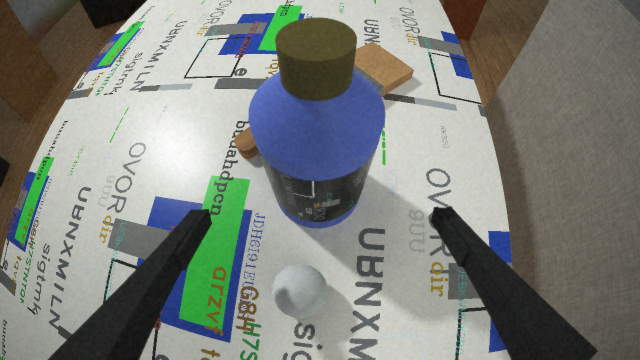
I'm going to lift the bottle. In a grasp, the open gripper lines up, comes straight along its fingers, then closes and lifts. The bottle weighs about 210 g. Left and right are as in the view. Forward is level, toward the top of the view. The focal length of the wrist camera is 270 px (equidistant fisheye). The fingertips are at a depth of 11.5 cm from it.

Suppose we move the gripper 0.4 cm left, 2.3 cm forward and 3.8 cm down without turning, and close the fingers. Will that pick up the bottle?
No.

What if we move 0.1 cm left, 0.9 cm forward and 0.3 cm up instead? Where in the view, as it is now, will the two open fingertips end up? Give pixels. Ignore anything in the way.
[208, 194] and [428, 192]

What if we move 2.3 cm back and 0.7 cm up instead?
[198, 262] and [445, 259]
